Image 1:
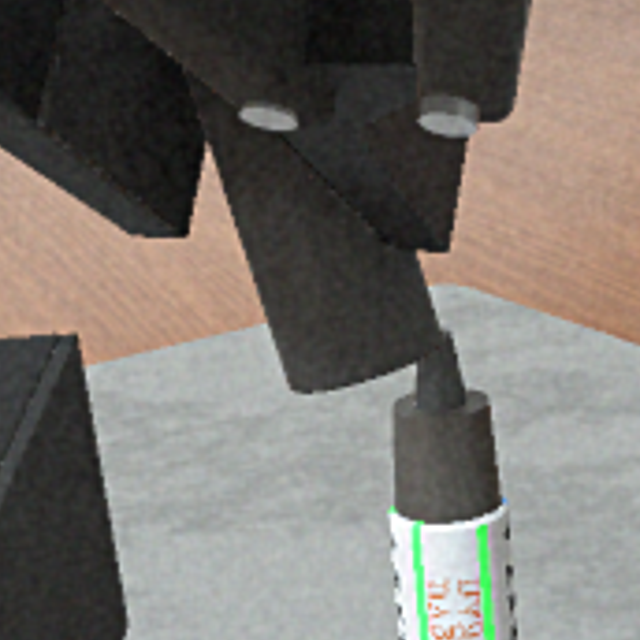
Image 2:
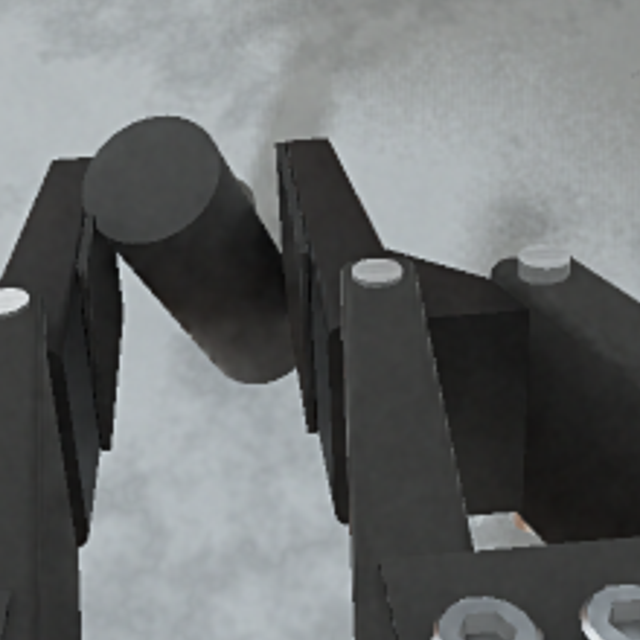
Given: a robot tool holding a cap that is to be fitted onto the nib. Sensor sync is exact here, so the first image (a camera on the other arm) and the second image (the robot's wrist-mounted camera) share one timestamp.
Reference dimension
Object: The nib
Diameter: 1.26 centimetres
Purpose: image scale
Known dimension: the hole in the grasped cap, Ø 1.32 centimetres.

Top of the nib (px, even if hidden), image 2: (217,177)
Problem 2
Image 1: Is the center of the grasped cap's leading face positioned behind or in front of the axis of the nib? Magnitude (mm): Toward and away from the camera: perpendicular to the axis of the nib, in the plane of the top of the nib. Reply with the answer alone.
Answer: In front, 29.3 mm
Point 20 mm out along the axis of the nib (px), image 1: (422,163)
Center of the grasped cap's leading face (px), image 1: (367,365)
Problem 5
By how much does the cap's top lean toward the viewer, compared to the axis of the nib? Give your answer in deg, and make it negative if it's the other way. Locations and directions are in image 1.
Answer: -6
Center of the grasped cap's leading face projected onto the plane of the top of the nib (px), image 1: (372,422)
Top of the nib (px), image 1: (435,334)
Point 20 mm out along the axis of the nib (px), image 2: (207,105)
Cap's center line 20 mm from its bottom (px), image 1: (306,175)
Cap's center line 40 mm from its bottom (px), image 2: (162,194)
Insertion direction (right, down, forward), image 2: [0.06, 0.54, 0.84]
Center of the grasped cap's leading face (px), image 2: (260,330)
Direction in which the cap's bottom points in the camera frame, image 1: [0.28, 0.94, 0.20]
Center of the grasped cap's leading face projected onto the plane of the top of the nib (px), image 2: (262,347)
